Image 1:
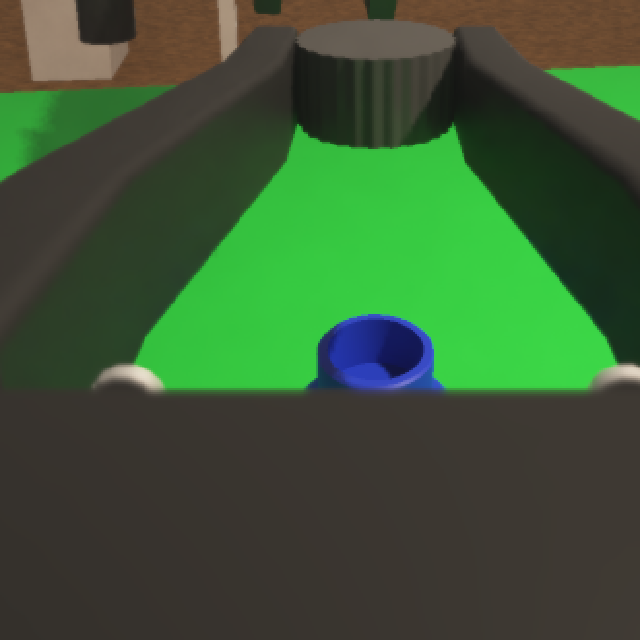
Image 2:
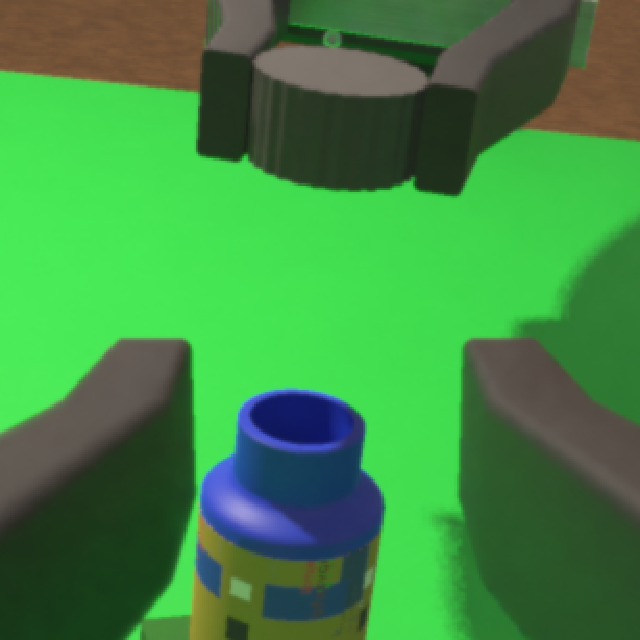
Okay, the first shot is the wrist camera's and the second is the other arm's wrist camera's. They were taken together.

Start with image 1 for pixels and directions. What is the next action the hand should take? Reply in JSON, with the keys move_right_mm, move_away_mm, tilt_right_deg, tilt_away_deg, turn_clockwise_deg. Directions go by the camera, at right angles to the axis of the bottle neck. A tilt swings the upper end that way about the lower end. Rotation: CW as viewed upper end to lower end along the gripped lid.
{"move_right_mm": -0.1, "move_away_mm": -0.1, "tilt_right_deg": 0, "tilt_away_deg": 0, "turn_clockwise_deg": 0}
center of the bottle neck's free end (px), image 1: x=375, y=347
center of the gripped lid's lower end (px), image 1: x=375, y=119
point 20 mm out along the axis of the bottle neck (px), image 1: x=375, y=274
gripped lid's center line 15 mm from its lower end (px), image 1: x=375, y=52
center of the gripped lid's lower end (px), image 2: x=331, y=161
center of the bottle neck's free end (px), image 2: x=302, y=418
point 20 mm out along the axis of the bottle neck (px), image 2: x=311, y=335
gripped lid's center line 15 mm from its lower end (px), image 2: x=339, y=86
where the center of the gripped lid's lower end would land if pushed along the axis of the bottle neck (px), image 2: x=302, y=418
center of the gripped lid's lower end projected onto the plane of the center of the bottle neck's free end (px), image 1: x=375, y=347
